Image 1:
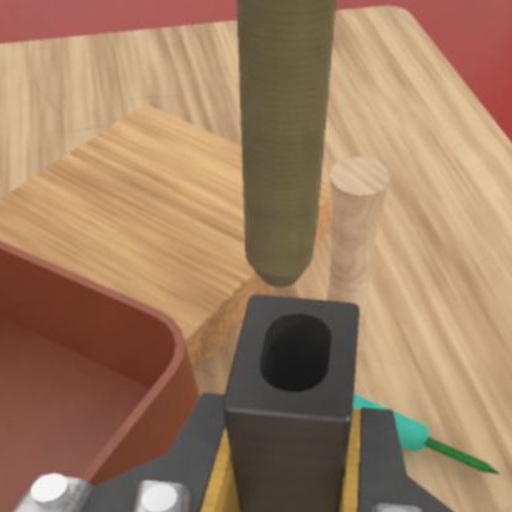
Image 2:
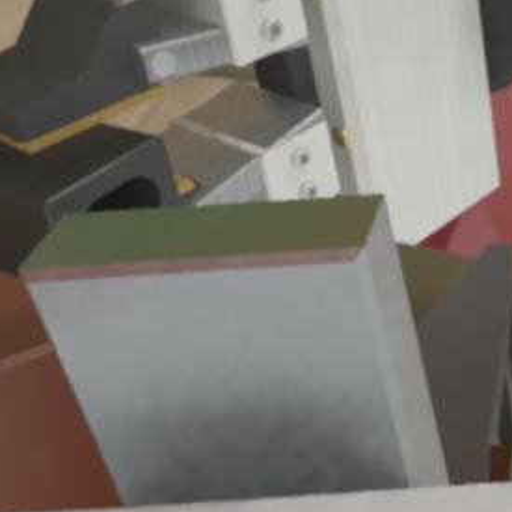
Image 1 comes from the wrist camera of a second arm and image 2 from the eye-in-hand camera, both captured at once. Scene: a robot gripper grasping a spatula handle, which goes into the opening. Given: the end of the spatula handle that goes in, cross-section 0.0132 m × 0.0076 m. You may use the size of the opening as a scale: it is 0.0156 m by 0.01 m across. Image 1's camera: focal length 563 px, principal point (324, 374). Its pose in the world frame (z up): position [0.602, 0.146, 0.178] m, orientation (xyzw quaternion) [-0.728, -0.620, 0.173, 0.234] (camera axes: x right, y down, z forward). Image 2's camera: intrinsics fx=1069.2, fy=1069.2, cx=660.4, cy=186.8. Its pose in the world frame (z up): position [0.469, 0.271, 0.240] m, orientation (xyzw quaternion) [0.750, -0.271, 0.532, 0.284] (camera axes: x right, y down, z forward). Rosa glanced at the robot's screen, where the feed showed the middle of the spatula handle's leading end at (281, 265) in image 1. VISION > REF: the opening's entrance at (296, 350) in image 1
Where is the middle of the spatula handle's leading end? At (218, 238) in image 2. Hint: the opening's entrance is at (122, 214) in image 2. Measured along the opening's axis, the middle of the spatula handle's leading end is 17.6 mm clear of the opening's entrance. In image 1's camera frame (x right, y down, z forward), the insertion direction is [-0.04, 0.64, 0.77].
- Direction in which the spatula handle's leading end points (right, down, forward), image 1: [-0.08, 0.64, 0.77]
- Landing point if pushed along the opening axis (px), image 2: (136, 215)

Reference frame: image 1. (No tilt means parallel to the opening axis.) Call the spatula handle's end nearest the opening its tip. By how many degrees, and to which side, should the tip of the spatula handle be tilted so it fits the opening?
2° to the right

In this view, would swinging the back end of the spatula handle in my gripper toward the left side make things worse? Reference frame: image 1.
No
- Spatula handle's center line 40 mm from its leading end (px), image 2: (428, 288)

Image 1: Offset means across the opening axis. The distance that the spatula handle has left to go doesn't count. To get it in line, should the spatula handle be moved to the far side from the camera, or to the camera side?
To the far side from the camera, 2.0 mm.
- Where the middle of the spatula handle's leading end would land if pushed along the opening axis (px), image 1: (283, 360)
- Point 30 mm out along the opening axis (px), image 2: (268, 254)
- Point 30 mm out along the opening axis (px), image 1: (296, 162)
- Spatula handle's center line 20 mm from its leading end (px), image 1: (286, 98)

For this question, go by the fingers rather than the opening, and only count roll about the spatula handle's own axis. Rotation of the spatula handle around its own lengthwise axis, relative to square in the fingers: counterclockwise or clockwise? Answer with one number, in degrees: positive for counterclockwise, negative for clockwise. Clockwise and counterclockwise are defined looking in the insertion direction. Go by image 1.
0

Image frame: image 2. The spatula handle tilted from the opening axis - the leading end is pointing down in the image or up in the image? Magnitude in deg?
Down, 1°

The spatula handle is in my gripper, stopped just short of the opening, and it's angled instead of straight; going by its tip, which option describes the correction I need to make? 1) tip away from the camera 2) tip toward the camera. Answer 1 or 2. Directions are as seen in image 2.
2

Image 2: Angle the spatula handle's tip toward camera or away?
toward
